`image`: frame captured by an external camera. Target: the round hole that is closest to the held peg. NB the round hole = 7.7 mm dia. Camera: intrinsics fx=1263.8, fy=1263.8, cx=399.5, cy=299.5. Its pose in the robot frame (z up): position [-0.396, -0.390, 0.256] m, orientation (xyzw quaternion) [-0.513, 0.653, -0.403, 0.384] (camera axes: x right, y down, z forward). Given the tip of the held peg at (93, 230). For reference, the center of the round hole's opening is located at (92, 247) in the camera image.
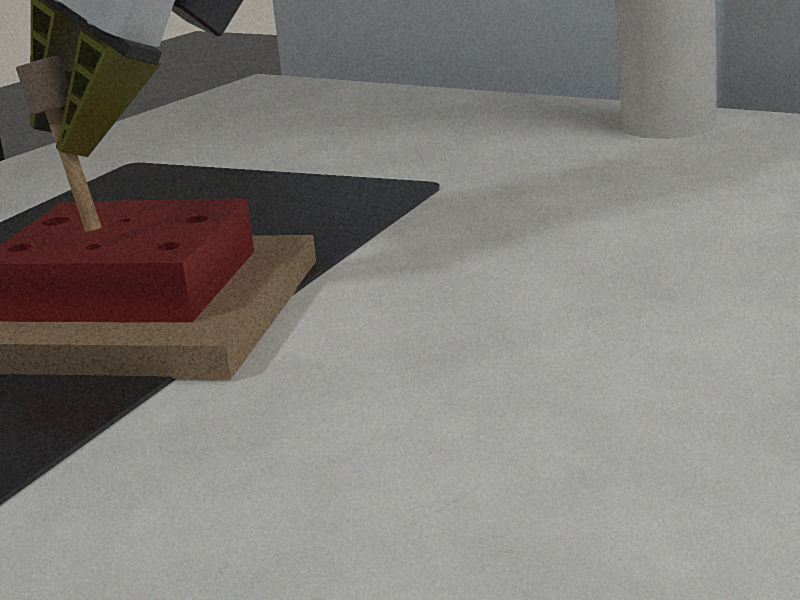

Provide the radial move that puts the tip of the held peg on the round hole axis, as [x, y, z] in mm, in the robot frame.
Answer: [-0.8, 1.7, 0.0]

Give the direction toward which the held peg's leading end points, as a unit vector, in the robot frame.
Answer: [-0.18, -0.15, -0.97]

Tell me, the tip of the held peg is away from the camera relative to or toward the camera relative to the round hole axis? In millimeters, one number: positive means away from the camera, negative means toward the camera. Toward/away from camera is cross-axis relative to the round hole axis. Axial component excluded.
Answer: +0.6

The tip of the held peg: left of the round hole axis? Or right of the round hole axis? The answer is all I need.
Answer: right

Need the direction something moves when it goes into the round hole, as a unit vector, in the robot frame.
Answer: [0.00, 0.00, -1.00]

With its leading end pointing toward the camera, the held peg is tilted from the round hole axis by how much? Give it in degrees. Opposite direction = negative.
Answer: +11

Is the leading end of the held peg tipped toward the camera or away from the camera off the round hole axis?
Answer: toward

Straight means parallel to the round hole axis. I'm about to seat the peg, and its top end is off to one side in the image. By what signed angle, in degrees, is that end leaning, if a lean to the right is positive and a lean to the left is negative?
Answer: -8°

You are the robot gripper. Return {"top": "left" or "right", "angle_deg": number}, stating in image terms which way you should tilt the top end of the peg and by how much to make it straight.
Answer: {"top": "right", "angle_deg": 8}
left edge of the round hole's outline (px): (84, 248)
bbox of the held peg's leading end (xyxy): [86, 228, 100, 232]
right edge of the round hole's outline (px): (101, 245)
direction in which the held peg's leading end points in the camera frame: [0.26, 0.94, 0.22]

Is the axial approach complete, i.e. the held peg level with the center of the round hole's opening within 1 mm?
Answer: no
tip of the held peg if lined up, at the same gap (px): (89, 231)
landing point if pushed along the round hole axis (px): (96, 245)
